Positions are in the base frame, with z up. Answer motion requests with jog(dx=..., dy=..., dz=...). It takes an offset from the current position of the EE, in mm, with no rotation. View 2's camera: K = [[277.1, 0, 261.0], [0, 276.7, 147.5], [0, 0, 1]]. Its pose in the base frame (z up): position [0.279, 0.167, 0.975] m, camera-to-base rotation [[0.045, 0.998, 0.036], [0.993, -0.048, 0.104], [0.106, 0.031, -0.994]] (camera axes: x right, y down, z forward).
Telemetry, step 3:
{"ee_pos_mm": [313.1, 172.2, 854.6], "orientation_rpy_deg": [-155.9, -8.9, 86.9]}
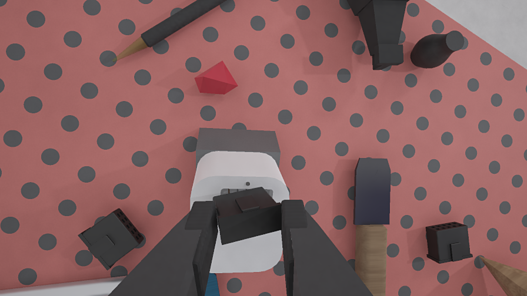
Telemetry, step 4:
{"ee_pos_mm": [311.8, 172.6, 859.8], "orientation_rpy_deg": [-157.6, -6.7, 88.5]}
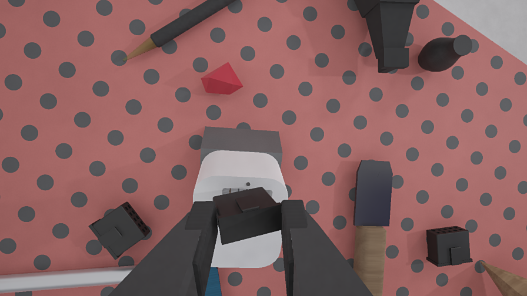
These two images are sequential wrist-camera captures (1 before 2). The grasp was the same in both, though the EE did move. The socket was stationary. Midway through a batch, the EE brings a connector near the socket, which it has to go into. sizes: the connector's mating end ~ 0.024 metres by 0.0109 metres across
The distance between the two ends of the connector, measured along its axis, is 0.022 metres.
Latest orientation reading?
[-157.6, -6.7, 88.5]
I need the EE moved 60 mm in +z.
jog(dx=0.0, dy=0.0, dz=60.0)
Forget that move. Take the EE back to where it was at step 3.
jog(dx=1.3, dy=-0.4, dz=-5.2)
